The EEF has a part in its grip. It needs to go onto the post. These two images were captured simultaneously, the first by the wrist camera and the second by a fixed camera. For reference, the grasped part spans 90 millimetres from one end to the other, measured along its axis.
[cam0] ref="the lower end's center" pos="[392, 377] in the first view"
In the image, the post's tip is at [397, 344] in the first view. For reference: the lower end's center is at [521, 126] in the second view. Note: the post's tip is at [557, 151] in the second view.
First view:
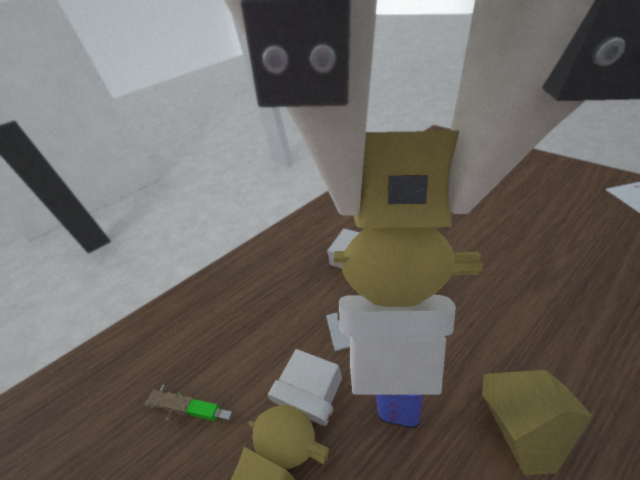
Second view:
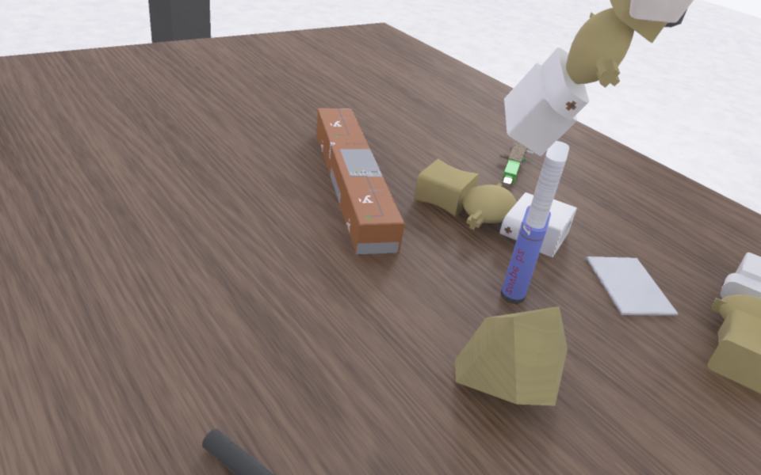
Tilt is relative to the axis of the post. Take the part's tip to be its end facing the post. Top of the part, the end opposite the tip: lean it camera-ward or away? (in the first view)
Camera-ward

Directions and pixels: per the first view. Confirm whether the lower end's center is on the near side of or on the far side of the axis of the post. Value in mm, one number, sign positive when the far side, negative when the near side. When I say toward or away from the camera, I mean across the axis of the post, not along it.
-18.1

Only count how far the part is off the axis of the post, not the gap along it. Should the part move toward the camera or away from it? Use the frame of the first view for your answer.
away

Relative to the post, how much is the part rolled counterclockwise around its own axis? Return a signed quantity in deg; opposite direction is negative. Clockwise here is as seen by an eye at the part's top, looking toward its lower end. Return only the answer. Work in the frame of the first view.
+16

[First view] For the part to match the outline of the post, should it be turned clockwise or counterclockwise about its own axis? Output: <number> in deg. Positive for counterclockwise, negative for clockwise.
-16

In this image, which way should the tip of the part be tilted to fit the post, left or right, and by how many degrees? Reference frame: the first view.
Right, 4 degrees

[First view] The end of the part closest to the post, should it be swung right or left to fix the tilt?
It should be swung right.
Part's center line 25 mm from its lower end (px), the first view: [395, 319]
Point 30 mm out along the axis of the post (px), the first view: [397, 302]
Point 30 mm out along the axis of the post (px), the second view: [577, 87]
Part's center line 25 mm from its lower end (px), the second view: [561, 85]
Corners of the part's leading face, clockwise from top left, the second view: [503, 98], [535, 119], [541, 157], [506, 135]
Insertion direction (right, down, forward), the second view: [-0.12, 0.82, 0.56]
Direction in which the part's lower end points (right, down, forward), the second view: [-0.53, 0.59, 0.60]
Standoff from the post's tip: 6.8 mm
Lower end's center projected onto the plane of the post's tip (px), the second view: [517, 140]
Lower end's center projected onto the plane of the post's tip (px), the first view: [392, 385]

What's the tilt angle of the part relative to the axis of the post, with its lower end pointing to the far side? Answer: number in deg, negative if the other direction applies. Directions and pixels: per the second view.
+1

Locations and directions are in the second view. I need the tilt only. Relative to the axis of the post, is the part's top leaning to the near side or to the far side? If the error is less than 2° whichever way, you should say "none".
none
